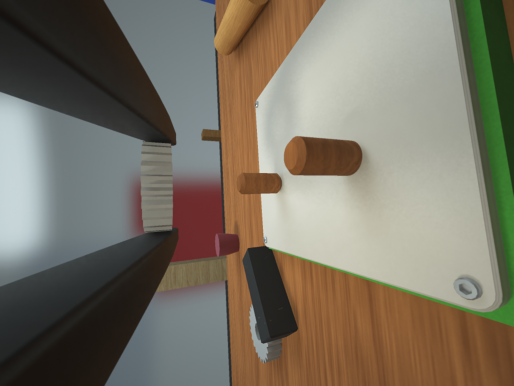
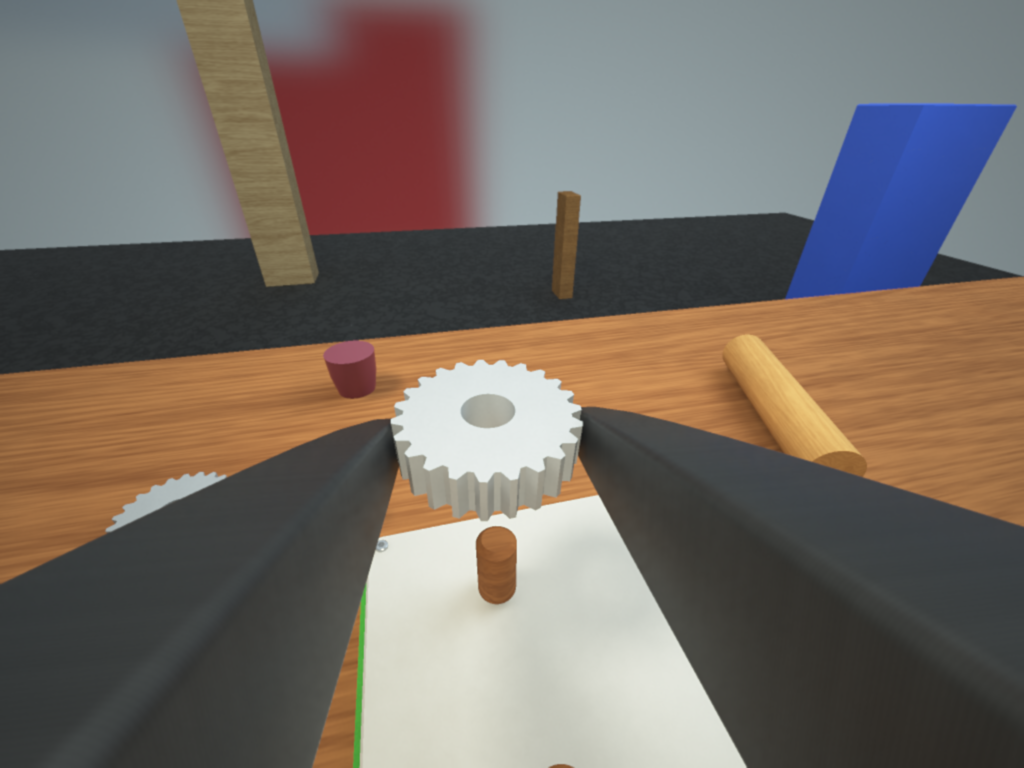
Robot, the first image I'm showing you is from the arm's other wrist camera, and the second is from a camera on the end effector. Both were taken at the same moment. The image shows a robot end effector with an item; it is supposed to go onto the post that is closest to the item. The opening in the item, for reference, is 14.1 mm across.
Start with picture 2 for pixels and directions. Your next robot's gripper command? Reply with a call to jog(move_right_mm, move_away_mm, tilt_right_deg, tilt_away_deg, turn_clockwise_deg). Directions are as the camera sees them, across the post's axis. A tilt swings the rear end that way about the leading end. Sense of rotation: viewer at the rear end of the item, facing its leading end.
jog(1.6, 0.8, -1, 3, 0)
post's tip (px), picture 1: [238, 183]
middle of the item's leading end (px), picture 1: [170, 187]
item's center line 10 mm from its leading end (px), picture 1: [150, 187]
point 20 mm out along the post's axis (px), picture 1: [206, 183]
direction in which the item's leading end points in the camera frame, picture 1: [0.91, -0.01, 0.40]
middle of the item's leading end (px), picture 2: [488, 447]
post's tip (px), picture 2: [496, 538]
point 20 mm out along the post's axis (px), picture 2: [495, 495]
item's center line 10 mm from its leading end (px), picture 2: [488, 419]
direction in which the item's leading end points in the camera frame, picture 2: [-0.02, 0.81, 0.58]
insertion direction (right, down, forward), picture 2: [-0.01, 0.84, 0.54]
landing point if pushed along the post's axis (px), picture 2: [491, 541]
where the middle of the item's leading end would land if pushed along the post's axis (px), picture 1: [239, 186]
